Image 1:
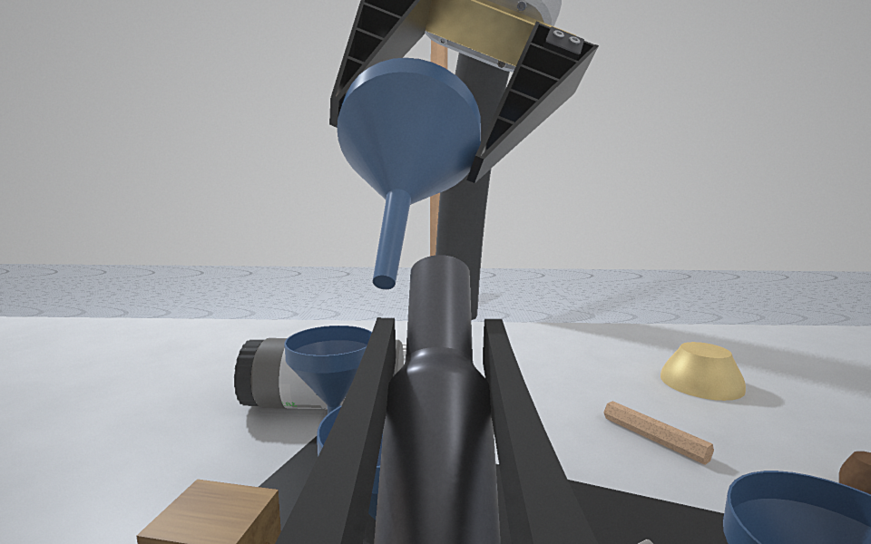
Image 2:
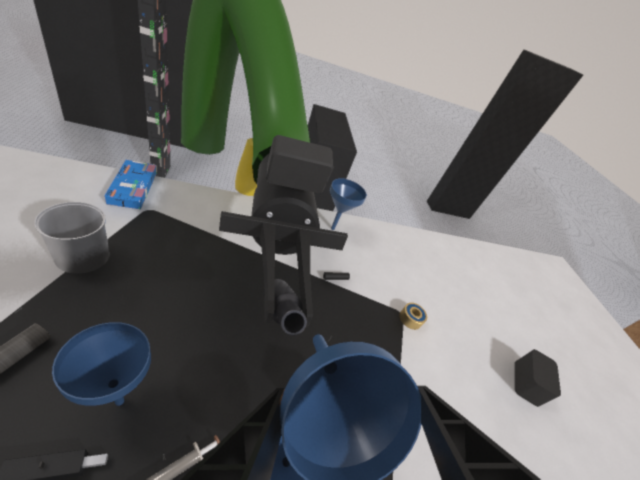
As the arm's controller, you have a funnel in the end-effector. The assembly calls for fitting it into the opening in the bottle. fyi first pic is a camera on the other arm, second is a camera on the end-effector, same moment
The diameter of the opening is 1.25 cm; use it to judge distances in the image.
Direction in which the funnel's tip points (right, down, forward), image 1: [-0.07, 0.77, -0.64]
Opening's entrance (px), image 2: [294, 322]
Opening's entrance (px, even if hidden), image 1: [440, 272]
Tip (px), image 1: [383, 282]
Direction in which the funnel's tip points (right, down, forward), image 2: [-0.20, -0.11, 0.97]

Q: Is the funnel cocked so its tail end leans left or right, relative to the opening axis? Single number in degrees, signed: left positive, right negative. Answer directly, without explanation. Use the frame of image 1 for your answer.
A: -3

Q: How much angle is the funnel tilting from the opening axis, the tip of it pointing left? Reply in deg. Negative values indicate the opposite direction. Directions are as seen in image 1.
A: 3

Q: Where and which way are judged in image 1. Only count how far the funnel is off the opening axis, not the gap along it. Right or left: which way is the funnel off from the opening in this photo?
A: It's off to the left.
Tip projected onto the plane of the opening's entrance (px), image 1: [383, 289]
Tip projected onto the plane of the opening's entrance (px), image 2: [317, 338]
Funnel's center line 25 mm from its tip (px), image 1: [394, 220]
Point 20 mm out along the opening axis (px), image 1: [440, 216]
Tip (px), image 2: [318, 339]
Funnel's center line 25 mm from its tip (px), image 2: [326, 358]

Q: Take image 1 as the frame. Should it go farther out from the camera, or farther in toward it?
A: Farther in toward the camera, 9.4 mm.

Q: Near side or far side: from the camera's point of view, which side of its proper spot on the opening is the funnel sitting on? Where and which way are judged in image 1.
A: Far side
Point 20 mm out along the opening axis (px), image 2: [300, 333]

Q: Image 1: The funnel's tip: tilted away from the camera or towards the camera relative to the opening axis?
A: Towards

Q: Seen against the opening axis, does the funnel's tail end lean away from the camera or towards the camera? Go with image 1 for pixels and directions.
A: Away
